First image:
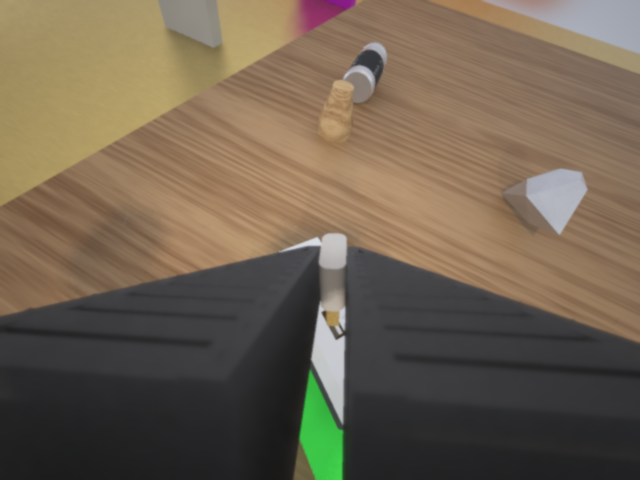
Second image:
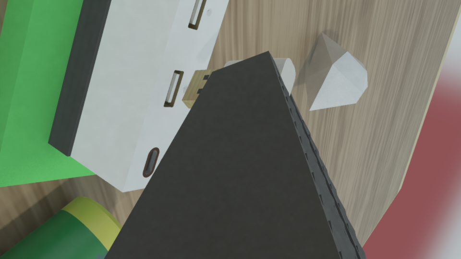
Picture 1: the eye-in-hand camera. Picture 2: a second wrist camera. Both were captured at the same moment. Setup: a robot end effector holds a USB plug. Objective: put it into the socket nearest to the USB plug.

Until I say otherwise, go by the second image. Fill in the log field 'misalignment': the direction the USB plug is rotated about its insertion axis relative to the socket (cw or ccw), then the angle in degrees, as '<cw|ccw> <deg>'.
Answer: cw 35

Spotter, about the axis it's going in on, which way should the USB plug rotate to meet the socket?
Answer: Counterclockwise

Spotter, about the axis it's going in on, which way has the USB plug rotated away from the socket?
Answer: Clockwise

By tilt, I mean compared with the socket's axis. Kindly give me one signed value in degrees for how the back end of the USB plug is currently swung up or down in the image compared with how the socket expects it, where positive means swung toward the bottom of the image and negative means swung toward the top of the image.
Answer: -21°

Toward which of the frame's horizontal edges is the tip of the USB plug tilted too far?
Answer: Toward the bottom edge

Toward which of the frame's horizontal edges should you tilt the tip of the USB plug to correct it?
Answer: Toward the top edge

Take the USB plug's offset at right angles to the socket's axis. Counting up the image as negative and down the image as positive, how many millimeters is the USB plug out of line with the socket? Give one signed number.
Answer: -2 mm
